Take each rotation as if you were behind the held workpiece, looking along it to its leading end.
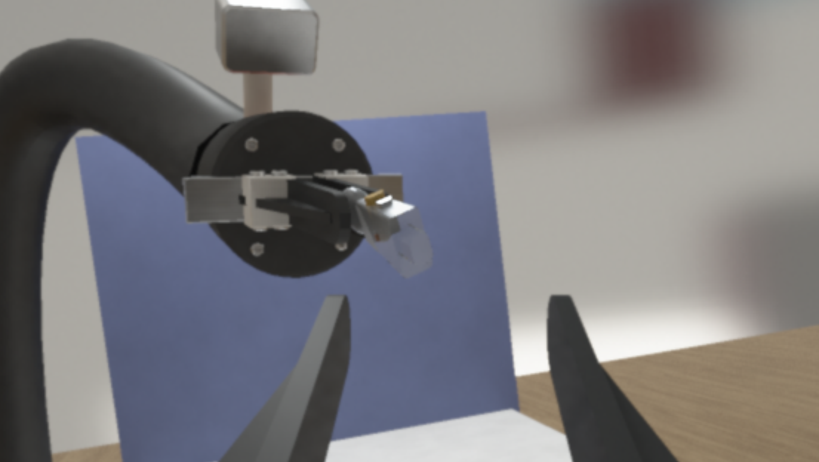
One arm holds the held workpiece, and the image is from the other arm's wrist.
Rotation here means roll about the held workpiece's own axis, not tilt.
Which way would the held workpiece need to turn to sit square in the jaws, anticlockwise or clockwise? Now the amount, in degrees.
Anticlockwise, 19°
